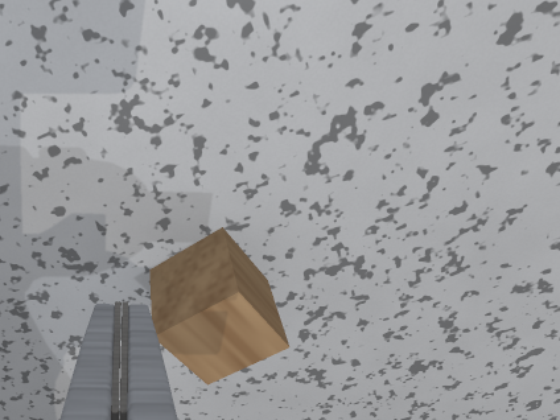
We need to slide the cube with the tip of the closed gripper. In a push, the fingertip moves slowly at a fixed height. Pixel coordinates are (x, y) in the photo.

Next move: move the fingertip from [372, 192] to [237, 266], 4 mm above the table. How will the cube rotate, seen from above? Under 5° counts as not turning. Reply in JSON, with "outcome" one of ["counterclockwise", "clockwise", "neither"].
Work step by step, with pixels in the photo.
In the photo, it goes mostly left.
The center of mass is at [215, 306]. Projected to the push's height, it's at [210, 282].
The push's line passes through the center of mass.
Pushing left, through the center of mass, slides it with almost no turn.
Answer: {"outcome": "neither"}
